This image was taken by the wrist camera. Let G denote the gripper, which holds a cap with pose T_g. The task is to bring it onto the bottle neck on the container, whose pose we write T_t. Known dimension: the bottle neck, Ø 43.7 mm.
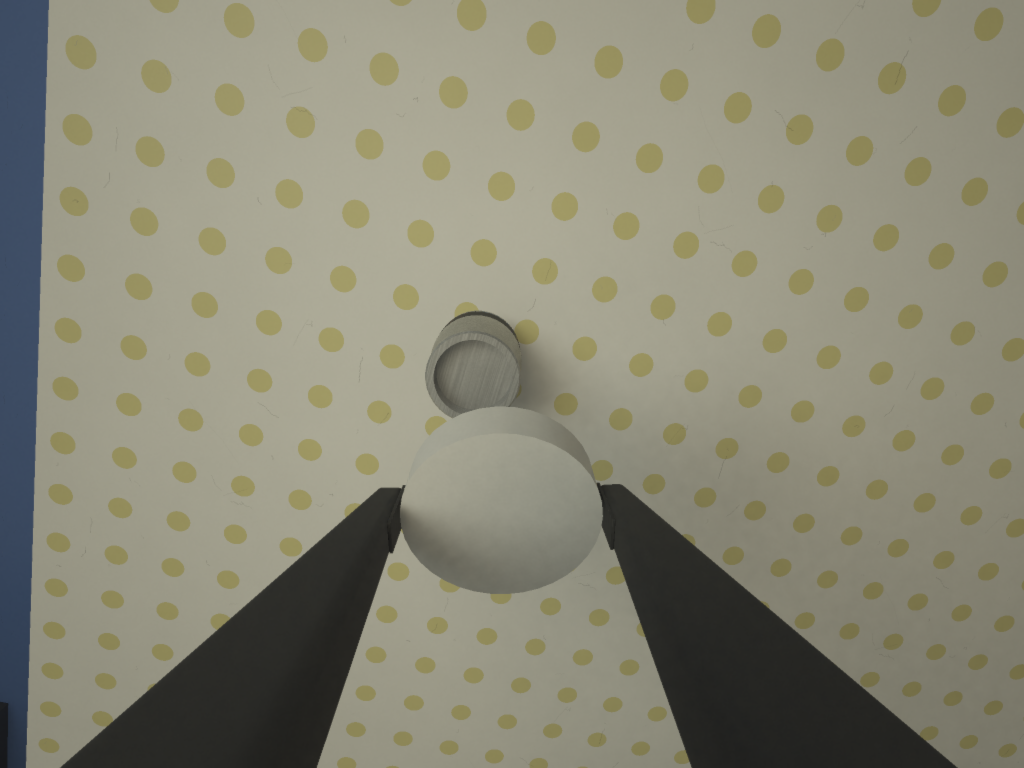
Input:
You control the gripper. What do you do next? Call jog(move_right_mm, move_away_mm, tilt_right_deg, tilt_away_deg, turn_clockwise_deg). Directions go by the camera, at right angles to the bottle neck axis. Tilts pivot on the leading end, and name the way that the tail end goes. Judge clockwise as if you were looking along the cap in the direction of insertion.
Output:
jog(-13.3, -5.3, 0, -9, 0)
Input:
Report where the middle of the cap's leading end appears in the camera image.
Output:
(501, 487)
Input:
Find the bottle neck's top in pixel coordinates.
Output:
(473, 378)
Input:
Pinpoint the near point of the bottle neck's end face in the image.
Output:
(476, 333)
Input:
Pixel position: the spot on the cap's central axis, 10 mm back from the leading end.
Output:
(501, 511)
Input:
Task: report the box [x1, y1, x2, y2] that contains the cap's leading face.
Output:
[410, 406, 593, 556]
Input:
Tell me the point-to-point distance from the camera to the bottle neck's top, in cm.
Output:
21.7 cm
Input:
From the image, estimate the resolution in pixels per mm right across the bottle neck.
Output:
2.2
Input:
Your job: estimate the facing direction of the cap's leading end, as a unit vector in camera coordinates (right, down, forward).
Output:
[-0.01, -0.42, 0.91]
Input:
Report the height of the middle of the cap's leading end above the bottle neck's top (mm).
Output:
90
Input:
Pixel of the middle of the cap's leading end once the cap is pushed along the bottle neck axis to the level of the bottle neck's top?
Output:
(500, 392)
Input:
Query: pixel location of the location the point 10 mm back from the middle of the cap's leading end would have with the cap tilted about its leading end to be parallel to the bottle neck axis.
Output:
(502, 506)
